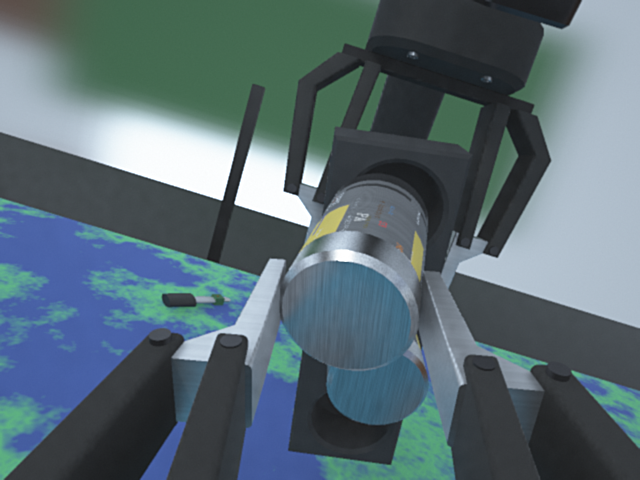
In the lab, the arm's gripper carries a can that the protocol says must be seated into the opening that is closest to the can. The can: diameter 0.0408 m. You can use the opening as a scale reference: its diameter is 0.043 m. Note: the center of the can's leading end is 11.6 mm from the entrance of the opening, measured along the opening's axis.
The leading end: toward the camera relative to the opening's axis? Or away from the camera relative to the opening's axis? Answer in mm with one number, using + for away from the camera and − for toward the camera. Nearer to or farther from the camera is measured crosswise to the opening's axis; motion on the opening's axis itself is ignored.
-3.0

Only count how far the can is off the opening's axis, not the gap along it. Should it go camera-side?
No.

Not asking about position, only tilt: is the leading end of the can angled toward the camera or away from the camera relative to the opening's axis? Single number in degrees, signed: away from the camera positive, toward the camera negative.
-1

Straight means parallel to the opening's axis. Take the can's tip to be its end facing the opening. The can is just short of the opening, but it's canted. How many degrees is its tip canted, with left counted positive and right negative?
-12°

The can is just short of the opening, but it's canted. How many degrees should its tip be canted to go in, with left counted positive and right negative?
+12°
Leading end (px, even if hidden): [378, 219]
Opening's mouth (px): [394, 211]
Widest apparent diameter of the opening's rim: 99 px
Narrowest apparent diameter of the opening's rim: 92 px
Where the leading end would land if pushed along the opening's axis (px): [376, 210]
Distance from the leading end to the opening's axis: 8.3 mm
